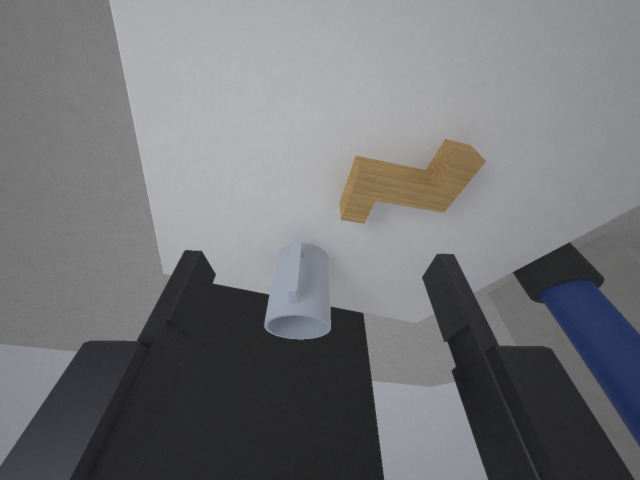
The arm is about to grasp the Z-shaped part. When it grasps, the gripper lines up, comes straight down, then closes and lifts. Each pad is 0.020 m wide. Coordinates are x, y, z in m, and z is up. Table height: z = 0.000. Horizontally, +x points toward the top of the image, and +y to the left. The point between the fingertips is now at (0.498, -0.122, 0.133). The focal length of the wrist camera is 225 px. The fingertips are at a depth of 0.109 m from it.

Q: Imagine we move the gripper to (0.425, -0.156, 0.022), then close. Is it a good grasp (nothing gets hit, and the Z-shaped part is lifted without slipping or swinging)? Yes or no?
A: Yes
